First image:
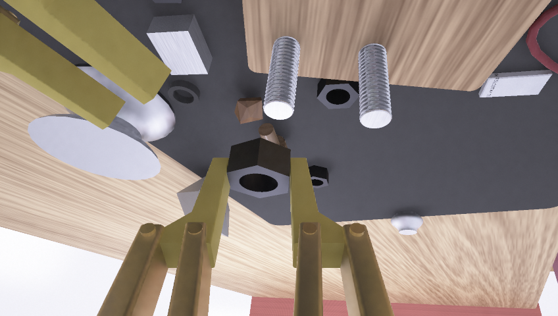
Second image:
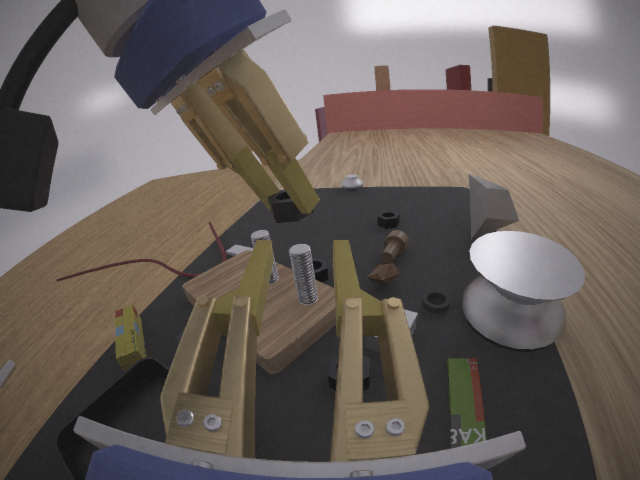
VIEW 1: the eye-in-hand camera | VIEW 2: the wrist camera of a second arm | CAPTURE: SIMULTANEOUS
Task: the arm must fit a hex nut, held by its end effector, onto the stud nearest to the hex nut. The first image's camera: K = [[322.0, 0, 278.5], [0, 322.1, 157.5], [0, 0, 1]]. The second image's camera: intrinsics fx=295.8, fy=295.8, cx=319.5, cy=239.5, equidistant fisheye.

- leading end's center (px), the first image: [261, 156]
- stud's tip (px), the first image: [278, 111]
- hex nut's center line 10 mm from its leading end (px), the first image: [259, 175]
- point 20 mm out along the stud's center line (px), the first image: [273, 144]
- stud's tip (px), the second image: [299, 248]
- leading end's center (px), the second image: [292, 213]
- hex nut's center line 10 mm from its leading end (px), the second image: [289, 199]
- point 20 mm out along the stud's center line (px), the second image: [295, 223]
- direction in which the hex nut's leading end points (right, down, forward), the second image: [0.18, 0.87, 0.46]
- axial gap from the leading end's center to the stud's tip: 30 mm
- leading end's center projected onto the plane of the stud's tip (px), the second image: [299, 252]
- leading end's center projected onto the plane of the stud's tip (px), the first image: [269, 104]

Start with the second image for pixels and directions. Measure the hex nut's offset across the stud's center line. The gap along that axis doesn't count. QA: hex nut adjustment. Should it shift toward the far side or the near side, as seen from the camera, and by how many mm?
Far side, 6 mm

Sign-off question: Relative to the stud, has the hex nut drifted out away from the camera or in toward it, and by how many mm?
In toward the camera, 6 mm

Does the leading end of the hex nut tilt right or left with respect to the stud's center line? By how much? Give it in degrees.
right, 4°

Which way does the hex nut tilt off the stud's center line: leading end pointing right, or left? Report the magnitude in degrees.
right, 4°
